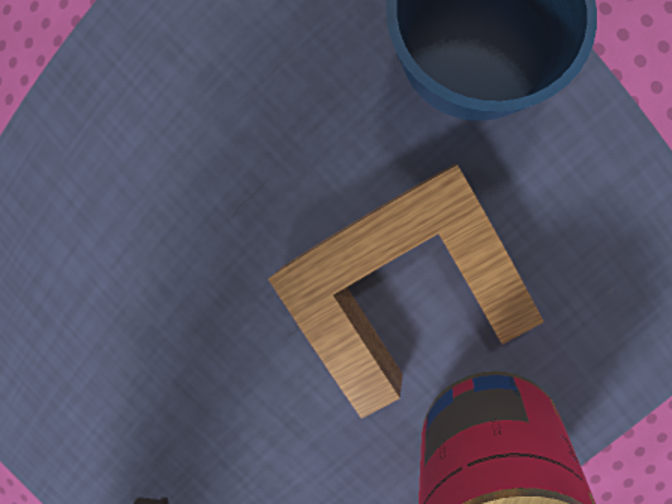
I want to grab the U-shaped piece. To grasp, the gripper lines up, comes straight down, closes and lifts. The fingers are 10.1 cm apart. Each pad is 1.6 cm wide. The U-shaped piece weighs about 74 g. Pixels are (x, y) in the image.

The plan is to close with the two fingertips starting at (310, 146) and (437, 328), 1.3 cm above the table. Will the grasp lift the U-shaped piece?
Yes
